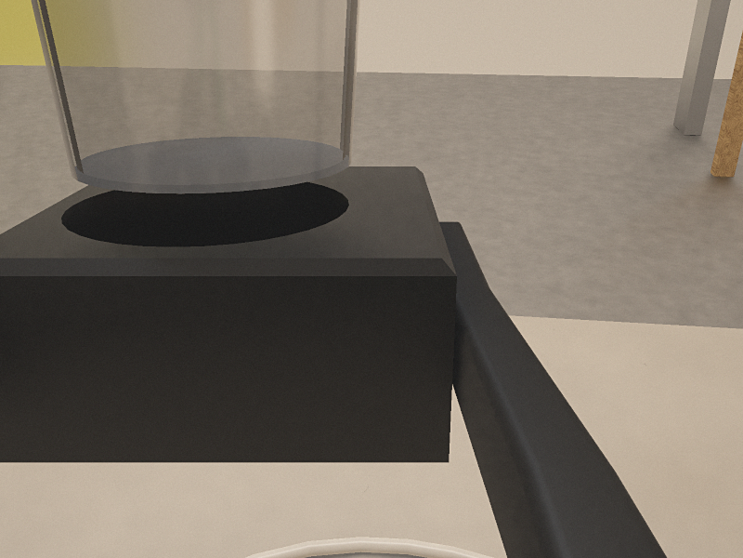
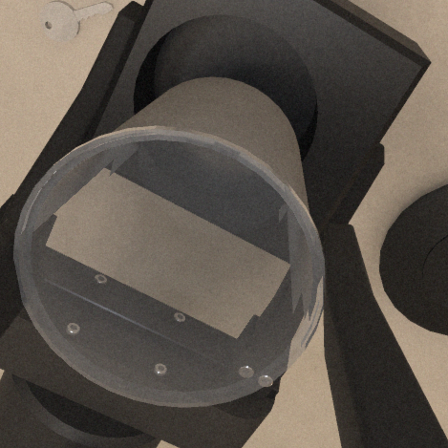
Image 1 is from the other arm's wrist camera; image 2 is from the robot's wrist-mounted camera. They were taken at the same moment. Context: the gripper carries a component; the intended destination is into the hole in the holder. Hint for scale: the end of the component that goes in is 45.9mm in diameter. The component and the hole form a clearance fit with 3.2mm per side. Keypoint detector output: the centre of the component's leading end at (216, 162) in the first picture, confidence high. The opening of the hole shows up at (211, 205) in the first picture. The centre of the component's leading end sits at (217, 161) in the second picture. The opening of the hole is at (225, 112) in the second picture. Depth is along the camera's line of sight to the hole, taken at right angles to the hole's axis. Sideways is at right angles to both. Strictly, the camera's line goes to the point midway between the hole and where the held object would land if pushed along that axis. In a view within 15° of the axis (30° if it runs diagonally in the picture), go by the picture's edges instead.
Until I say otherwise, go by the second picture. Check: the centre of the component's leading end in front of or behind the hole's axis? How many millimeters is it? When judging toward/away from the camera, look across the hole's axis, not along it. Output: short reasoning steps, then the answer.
The second picture: tip at (217, 161), hole at (225, 112)
The first picture: tip at (216, 162), hole at (211, 205)
Let g be the gap along the axis, d the offset away from the second picture's camera, and s the offset to the right in the second picture
s ≈ 3.1 mm
In the second picture it looks 12.9 mm out along the axis: 0.28 g + 0.96 d - 0.03 s = 12.9
In the first picture it looks 7.1 mm out along the axis: 0.97 g - 0.24 d - 0.03 s = 7.1
Solving: g = 10.0 mm, d = 10.6 mm
Final answer: Behind, 10.6 mm
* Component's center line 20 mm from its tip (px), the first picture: (206, 37)
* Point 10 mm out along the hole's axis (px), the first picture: (206, 152)
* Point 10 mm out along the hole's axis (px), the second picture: (221, 122)
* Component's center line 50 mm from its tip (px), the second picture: (188, 235)
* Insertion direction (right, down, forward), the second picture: [0.03, -0.47, 0.88]
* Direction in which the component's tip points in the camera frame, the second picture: [0.03, -0.47, 0.88]
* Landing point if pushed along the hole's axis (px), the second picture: (221, 150)
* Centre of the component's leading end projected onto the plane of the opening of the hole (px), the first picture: (221, 219)

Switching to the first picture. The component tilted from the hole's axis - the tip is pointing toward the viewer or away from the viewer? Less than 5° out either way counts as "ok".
ok
